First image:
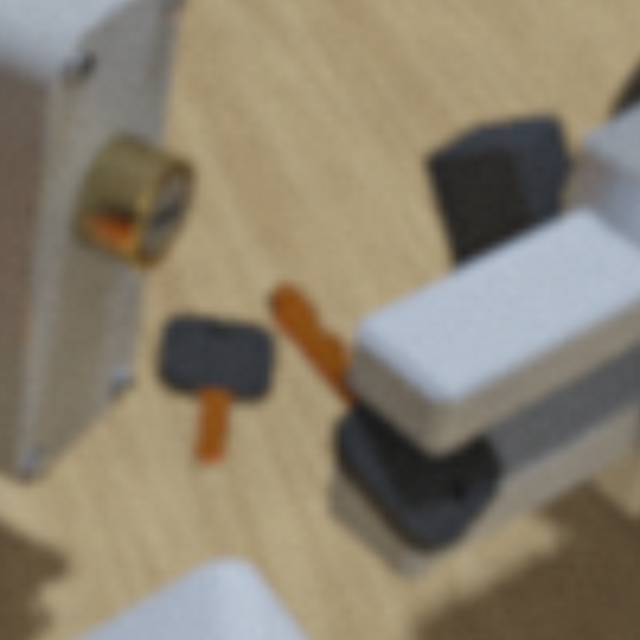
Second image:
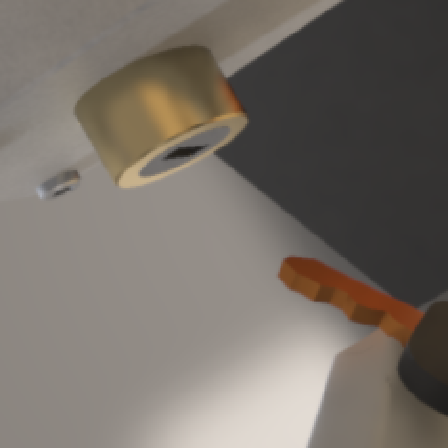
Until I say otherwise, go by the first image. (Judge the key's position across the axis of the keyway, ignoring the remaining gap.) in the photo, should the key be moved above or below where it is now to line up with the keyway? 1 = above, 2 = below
1

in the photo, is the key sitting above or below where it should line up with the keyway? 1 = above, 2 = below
2

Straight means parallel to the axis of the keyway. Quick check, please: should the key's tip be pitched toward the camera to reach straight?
No

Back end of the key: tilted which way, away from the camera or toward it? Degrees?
Away from the camera, 21°

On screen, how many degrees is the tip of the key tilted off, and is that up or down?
27°, up

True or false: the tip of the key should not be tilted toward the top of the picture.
True
